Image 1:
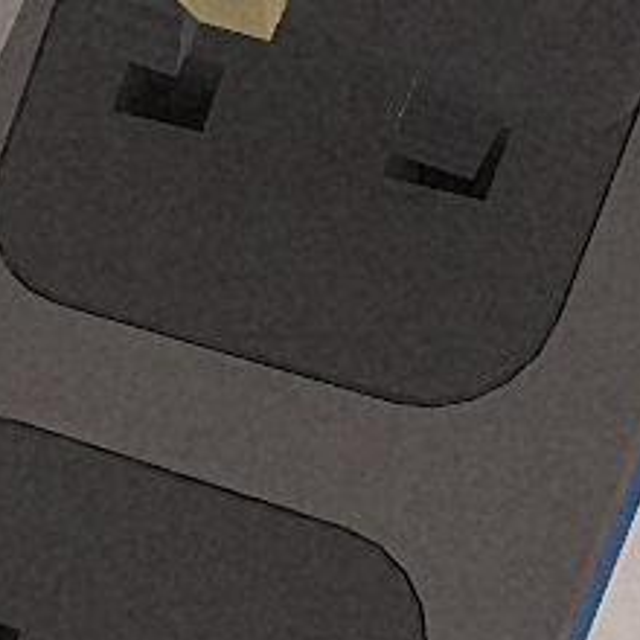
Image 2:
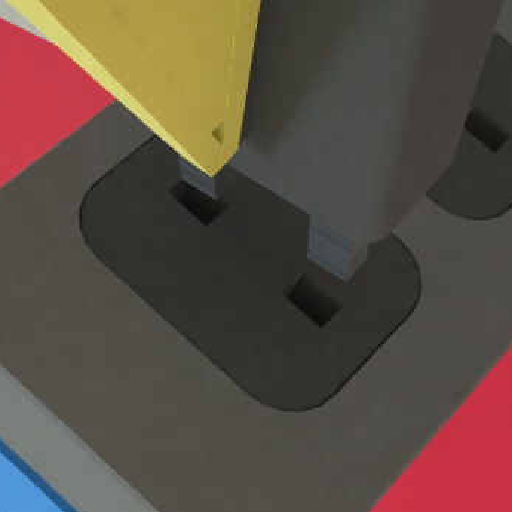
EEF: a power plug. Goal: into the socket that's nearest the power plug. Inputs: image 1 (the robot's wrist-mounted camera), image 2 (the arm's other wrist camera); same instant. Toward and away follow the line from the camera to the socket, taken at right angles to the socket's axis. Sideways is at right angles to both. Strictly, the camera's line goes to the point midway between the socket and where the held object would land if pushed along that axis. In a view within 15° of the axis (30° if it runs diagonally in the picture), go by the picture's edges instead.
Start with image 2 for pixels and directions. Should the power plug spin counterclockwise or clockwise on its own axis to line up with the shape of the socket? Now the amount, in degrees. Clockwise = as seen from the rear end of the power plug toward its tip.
clockwise, 1°
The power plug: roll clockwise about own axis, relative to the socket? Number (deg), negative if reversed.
-1
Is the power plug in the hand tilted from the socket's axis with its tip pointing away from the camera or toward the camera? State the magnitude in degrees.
away, 8°
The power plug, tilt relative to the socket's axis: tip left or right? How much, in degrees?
right, 17°
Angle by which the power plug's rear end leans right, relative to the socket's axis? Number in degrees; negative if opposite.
-17
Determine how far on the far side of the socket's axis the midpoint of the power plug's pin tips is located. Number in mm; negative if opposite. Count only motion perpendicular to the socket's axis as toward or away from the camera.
1
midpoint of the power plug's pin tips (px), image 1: (289, 93)
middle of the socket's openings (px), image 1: (303, 119)
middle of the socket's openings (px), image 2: (255, 248)
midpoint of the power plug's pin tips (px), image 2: (270, 220)
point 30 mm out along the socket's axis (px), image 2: (341, 67)
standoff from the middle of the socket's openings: 6 mm
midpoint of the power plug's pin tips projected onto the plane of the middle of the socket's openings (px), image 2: (257, 246)
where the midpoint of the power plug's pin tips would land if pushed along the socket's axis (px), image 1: (300, 127)
